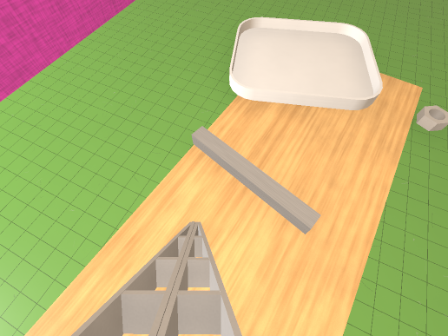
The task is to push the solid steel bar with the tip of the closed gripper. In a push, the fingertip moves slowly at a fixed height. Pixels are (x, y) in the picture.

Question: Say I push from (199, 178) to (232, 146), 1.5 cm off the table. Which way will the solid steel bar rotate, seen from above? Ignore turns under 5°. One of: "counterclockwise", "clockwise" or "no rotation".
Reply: clockwise
